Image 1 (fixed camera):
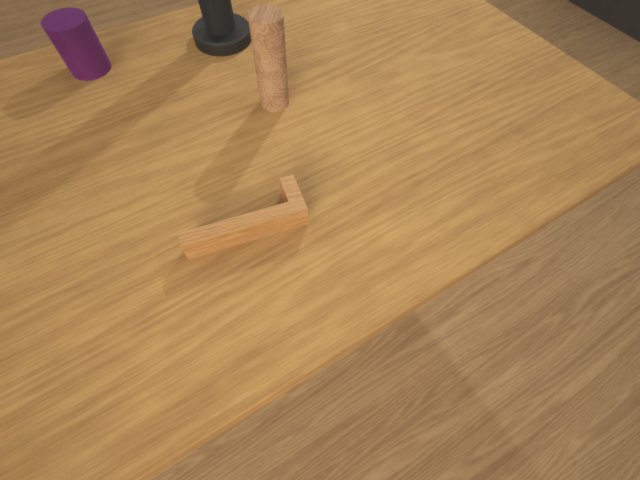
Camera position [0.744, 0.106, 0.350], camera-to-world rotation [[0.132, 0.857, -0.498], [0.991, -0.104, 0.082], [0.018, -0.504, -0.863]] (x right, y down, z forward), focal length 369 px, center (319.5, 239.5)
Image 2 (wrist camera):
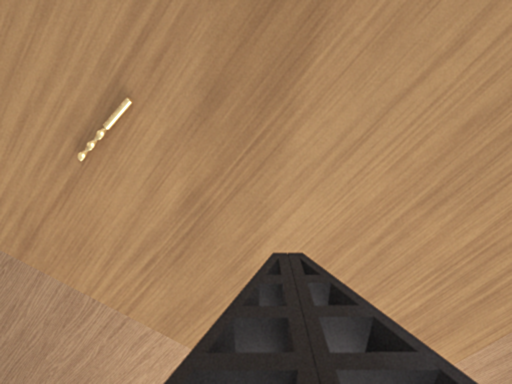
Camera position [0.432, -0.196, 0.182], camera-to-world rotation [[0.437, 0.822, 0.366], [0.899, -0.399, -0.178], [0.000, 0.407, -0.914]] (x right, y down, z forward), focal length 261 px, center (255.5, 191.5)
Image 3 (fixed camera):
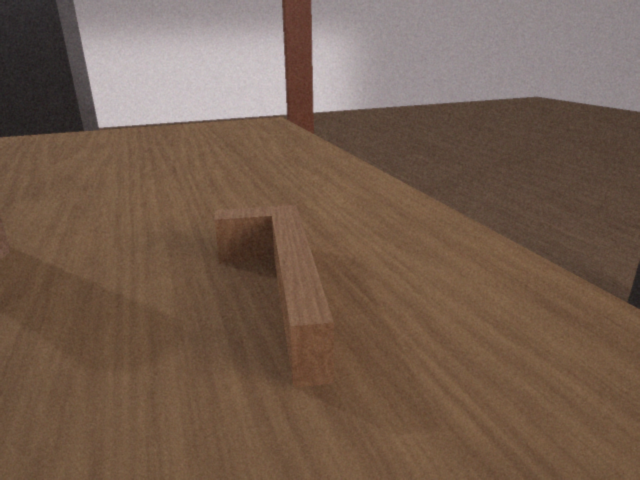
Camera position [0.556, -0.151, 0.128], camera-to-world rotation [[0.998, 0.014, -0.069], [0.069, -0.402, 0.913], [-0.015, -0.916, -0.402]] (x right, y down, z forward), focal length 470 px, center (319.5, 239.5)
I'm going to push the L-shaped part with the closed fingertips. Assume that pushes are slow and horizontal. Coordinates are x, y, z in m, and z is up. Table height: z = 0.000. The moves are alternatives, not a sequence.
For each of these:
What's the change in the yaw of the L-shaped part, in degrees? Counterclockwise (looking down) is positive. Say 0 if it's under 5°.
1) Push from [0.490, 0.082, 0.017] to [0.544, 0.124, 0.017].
-35
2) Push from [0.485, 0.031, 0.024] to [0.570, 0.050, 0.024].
39
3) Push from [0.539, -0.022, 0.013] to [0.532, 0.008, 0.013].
0
